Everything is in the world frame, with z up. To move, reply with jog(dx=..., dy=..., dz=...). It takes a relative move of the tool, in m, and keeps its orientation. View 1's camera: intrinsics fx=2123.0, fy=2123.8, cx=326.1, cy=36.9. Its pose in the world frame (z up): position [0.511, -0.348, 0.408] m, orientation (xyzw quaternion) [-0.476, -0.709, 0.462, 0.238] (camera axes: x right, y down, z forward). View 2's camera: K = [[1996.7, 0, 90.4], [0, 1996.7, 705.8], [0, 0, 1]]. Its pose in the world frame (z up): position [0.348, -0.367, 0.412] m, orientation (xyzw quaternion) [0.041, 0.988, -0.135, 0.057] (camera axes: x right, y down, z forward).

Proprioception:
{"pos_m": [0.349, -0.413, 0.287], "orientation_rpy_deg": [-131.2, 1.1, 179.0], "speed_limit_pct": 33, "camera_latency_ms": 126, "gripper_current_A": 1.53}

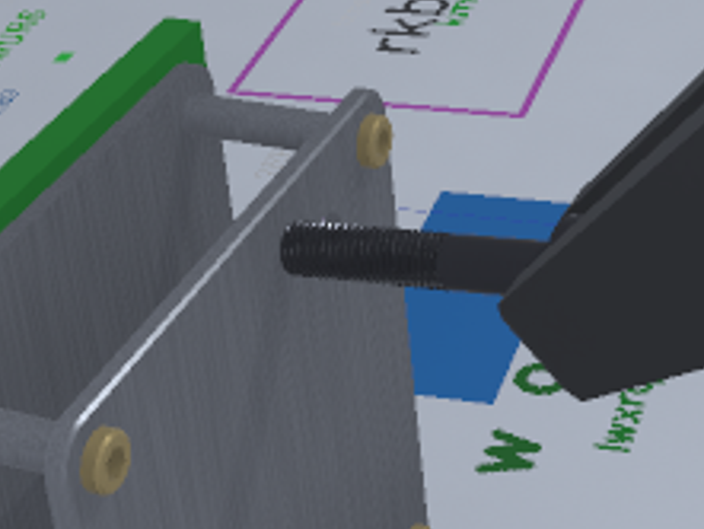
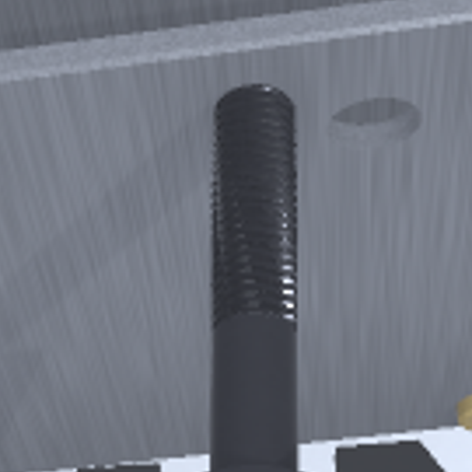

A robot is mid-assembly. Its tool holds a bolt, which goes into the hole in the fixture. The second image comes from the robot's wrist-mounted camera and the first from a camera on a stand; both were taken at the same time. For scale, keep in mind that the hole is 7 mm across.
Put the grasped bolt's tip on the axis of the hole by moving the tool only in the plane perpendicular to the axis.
jog(dx=-0.009, dy=0.000, dz=-0.005)
